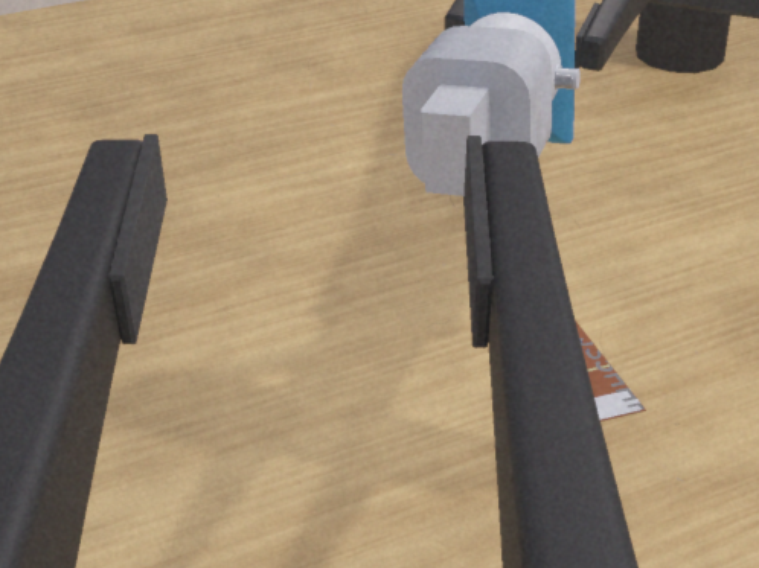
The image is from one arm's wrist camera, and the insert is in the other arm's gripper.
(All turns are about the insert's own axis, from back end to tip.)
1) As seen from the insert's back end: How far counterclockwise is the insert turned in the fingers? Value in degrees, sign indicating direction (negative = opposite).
-6

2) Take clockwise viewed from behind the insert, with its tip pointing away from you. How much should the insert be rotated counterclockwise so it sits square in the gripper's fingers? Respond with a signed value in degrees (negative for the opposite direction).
6

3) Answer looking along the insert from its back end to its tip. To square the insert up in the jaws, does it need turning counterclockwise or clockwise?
counterclockwise

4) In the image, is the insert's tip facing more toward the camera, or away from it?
toward
